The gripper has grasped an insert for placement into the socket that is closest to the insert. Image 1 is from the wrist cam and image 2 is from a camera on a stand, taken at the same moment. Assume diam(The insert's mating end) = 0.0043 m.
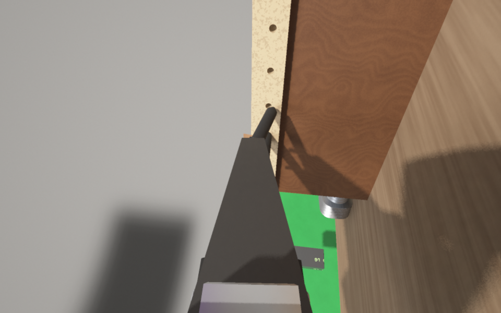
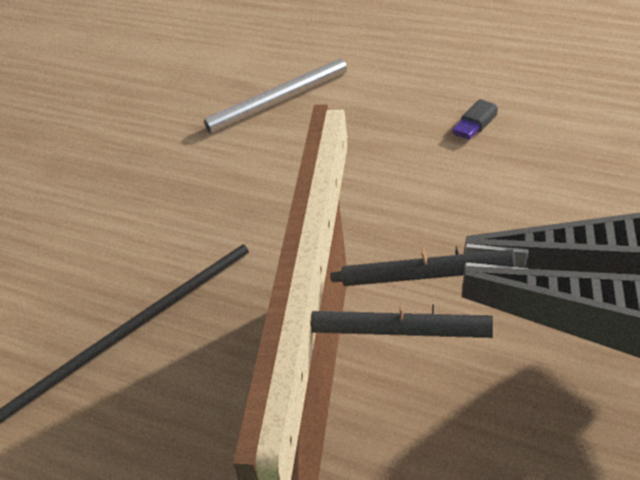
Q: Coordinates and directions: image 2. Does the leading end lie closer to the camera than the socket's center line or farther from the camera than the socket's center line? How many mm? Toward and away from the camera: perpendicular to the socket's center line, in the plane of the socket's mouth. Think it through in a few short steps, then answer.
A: Image 2: leading end at (331, 277), socket at (320, 270)
Image 1: leading end at (273, 108), socket at (268, 106)
Let g be the gap along the axis, d the offset away from image 2's camera, and s the offset downward in image 2
s ≈ 2.4 mm
In image 2 it looks 4.1 mm out along the axis: 0.99 g + 0.16 d = 4.1
In image 1 it looks 1.5 mm out along the axis: 0.47 g - 0.67 d + 0.58 s = 1.5
Solving: g = 3.7 mm, d = 2.5 mm
Final answer: 2.5 mm farther
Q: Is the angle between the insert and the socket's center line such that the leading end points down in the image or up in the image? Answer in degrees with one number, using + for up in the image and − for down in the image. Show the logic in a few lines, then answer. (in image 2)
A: Leading end at (331, 277)
50 mm back along its center line: (459, 265)
If it were straight, that would be at (461, 279)
The difference has a component of 14.6 px up in the image
At about 2.65 px/mm, that's 14.6 / 2.65 = 5.5 mm
Its tail end leans asin(5.5 / 50) = 6° that way, so its leading end points down in the image
Final answer: -6
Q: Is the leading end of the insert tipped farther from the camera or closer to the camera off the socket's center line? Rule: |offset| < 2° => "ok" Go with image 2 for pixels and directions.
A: Farther
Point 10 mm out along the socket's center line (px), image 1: (267, 112)
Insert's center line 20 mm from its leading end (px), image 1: (265, 123)
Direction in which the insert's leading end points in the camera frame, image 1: [0.30, -0.61, 0.73]
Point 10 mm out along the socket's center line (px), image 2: (346, 271)
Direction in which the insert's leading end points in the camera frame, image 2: [-0.95, 0.10, 0.29]
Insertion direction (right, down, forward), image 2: [-0.99, -0.01, 0.16]
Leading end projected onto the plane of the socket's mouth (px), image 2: (321, 277)
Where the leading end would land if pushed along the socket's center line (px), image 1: (273, 106)
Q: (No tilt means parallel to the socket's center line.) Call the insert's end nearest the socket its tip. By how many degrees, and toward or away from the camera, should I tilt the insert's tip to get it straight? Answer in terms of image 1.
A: 2 degrees, away from the camera.
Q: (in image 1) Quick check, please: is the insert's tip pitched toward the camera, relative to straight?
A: Yes
